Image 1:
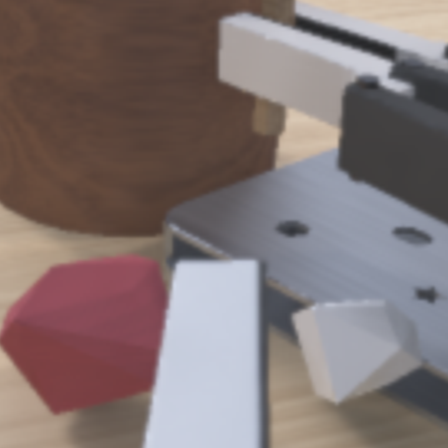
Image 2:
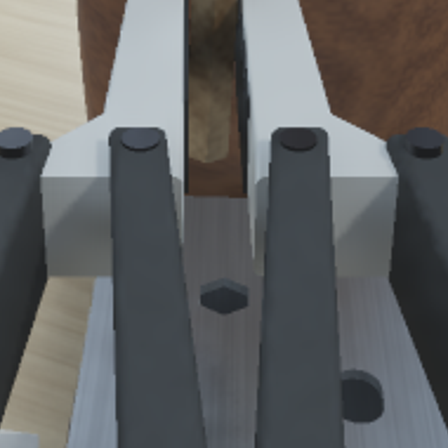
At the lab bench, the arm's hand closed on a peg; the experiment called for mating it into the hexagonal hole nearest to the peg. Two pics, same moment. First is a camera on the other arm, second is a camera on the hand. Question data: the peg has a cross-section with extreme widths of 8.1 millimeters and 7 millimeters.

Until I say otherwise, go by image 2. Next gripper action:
Roll the peg 2° clockwise, as seen from its rear end. Move the peg 3.6 mm right and 6.6 mm toward the camera. Then slide it straight in.

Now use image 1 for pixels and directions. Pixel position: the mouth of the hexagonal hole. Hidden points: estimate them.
(292, 228)

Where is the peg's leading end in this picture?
(269, 130)

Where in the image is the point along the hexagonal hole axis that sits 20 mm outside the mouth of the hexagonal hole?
(298, 154)

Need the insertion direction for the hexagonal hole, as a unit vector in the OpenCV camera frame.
[-0.02, 0.86, 0.51]

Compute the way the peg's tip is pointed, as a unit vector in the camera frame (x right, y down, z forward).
[-0.04, 0.87, 0.49]

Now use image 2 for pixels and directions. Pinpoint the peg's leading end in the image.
(206, 149)

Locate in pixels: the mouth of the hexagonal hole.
(224, 296)

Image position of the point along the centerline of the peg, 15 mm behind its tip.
(210, 70)

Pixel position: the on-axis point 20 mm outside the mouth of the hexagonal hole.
(226, 199)

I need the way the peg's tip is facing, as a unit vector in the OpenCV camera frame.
[-0.04, 0.90, 0.43]

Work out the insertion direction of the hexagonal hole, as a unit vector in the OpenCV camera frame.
[-0.01, 0.90, 0.44]

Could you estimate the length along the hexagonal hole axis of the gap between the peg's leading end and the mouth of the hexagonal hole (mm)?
25.0

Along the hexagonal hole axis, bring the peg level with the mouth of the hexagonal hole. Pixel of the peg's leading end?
(204, 269)

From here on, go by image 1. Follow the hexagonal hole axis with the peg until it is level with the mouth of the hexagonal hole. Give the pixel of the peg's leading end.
(263, 223)

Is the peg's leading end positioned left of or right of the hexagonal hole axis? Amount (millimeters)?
7.3 mm left
